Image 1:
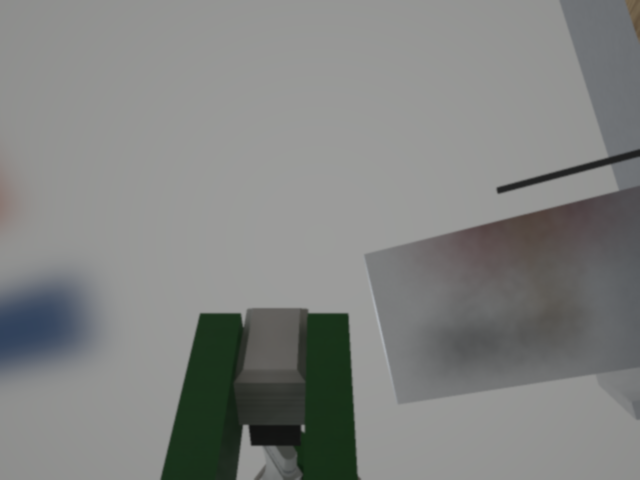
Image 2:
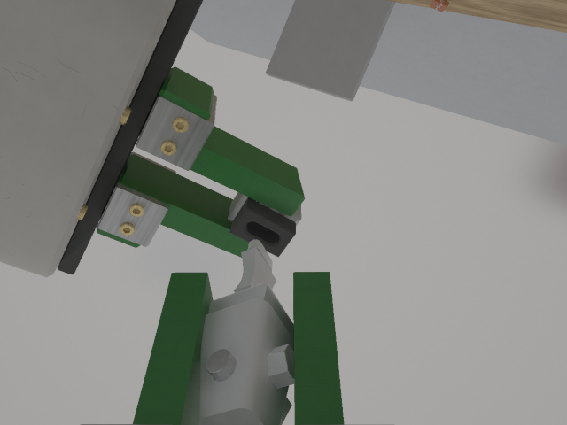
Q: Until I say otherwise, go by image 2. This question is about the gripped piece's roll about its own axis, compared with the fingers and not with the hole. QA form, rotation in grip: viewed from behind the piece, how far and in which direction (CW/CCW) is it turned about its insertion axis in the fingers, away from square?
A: 25° CCW

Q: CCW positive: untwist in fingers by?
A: -25°

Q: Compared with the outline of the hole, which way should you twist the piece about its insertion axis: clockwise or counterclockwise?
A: Twist it counterclockwise.

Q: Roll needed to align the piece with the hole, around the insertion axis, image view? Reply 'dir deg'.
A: ccw 33

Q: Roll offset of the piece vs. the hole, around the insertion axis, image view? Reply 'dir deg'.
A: cw 33

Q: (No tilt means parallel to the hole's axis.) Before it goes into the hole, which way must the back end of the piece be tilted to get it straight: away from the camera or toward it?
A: The back end must be tilted 3° toward the camera.
